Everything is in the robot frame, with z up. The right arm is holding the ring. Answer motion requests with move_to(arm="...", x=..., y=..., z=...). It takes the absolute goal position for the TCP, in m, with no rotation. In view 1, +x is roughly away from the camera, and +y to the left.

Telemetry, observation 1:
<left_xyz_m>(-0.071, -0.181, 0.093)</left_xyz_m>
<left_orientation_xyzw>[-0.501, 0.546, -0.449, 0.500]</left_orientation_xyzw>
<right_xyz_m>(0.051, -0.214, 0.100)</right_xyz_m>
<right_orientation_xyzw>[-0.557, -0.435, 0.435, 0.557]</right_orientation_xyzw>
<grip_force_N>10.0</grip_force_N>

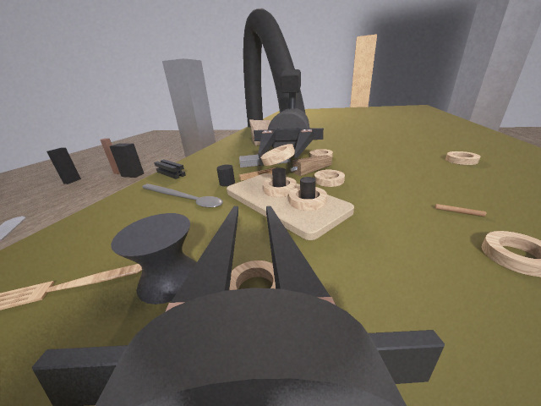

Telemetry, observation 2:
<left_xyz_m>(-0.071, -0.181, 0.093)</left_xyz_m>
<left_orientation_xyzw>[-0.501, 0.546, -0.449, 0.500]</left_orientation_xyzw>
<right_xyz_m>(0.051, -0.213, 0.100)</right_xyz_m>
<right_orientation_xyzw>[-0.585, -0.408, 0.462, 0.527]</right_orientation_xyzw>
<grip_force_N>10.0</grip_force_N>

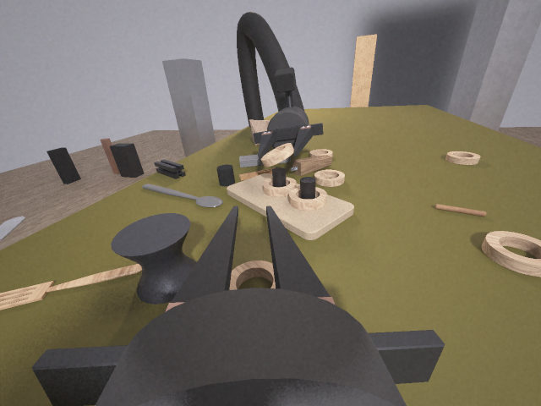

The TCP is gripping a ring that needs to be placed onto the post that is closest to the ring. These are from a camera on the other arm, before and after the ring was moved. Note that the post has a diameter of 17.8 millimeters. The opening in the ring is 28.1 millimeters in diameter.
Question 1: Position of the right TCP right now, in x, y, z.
(0.051, -0.213, 0.100)
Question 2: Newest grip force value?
10.0 N
